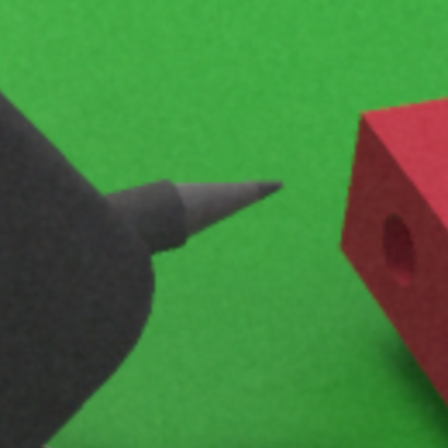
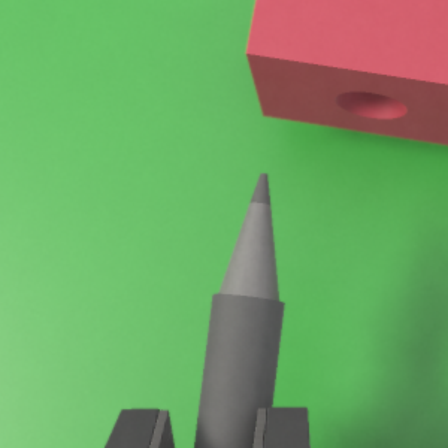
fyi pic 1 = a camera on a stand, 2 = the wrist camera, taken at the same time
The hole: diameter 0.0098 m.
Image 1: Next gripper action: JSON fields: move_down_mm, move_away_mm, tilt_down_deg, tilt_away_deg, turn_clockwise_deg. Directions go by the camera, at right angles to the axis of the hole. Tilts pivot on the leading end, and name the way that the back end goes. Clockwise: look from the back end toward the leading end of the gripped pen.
{"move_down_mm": 11.5, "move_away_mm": -5.6, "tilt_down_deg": -4, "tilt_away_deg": 0, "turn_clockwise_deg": 0}
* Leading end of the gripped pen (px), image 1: [282, 184]
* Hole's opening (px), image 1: [398, 249]
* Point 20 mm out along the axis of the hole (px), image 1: [263, 275]
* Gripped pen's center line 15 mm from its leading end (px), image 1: [181, 210]
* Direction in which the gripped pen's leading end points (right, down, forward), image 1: [0.87, -0.20, 0.45]
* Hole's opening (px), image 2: [370, 105]
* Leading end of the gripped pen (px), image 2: [264, 173]
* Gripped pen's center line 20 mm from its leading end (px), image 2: [245, 328]
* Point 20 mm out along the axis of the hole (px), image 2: [345, 251]
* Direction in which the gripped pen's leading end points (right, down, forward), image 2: [0.12, -0.99, 0.04]
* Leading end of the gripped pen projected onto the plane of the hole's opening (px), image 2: [281, 78]
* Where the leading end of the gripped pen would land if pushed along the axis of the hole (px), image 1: [366, 169]
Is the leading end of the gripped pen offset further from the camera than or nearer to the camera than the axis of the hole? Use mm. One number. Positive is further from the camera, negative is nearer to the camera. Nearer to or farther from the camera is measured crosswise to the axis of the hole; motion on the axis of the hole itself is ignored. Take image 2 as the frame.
-3.9
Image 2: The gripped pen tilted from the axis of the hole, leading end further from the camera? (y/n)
No
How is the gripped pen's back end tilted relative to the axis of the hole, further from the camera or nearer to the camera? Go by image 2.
Further
